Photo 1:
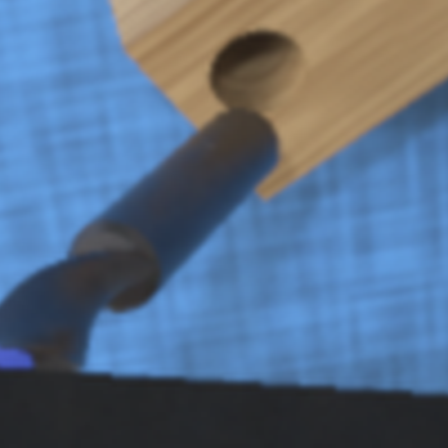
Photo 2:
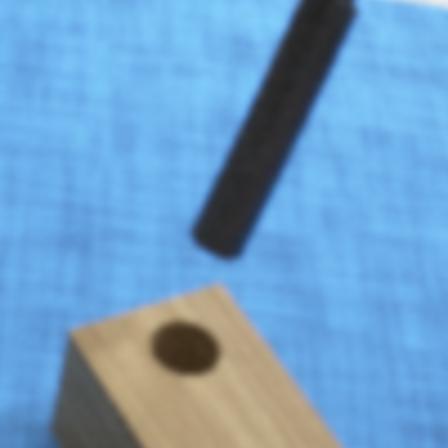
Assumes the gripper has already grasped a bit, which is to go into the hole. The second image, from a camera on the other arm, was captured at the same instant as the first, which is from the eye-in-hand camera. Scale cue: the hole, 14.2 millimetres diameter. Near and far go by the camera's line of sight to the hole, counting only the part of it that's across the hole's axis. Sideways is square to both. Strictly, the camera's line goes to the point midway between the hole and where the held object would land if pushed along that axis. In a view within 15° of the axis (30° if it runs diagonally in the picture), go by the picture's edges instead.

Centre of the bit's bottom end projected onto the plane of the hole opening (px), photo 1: (216, 72)

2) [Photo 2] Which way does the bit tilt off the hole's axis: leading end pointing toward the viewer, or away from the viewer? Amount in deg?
Toward, 28.4 degrees

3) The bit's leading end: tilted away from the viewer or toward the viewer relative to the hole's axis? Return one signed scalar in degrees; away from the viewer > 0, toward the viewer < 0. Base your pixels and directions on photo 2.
-28.4
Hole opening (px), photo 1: (257, 72)
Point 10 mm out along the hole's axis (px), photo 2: (195, 312)
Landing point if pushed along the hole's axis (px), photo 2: (191, 326)
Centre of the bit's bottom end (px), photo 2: (212, 249)

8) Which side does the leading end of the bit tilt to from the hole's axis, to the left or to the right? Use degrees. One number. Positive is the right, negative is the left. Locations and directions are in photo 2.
-10.8
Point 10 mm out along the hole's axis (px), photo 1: (271, 105)
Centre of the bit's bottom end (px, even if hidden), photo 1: (243, 143)
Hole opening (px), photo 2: (185, 348)

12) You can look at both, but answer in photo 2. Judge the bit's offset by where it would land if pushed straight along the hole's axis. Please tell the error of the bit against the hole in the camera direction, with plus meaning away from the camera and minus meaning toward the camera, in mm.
+6.0 mm
